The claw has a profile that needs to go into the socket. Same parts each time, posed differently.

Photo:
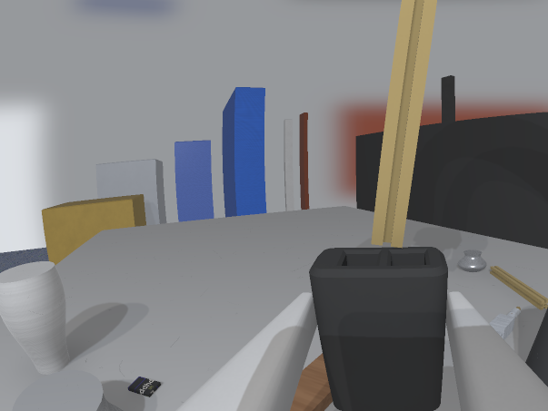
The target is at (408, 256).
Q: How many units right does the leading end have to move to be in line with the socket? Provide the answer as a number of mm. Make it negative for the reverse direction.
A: 6.5
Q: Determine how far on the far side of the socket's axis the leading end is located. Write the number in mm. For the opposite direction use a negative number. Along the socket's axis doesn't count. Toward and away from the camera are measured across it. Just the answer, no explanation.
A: 12.1
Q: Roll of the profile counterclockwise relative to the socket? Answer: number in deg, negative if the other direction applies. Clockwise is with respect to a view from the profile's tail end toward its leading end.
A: 0
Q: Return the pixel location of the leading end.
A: (387, 239)

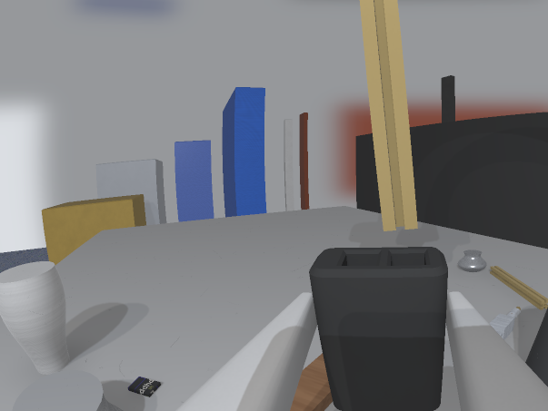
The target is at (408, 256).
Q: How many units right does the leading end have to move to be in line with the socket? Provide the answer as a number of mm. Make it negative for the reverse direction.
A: 2.1
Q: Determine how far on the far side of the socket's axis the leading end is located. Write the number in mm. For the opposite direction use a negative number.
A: 4.4
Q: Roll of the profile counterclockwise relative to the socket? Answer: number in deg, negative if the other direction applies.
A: 0
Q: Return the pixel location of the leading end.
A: (400, 223)

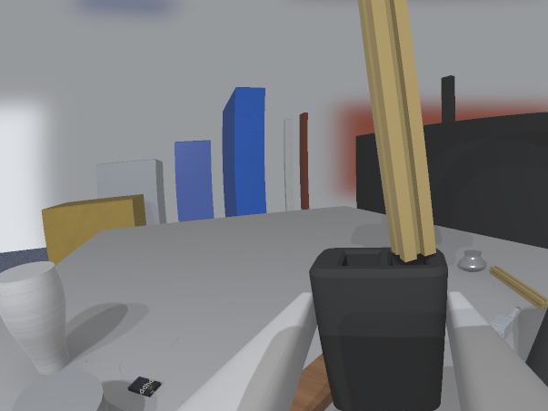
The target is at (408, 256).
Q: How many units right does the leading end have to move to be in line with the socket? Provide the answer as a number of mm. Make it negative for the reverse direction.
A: -1.6
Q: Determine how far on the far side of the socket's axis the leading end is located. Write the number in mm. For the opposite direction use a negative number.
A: 0.0
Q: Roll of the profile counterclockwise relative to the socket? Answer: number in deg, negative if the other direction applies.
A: 25
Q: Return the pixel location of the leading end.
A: (413, 252)

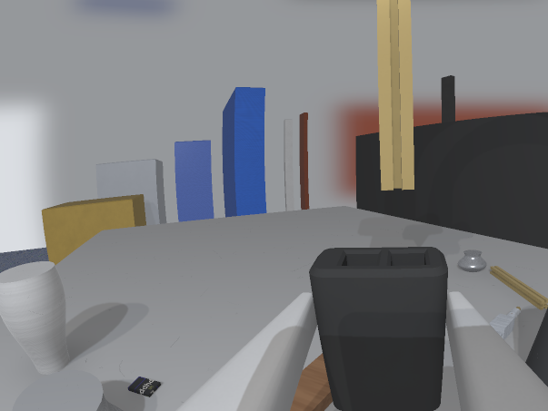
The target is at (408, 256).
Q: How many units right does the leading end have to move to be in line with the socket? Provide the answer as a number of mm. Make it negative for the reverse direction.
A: 2.9
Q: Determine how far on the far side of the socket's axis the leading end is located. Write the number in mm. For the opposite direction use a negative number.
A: 11.2
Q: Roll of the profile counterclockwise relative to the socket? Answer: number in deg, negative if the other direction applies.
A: 3
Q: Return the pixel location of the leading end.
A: (397, 186)
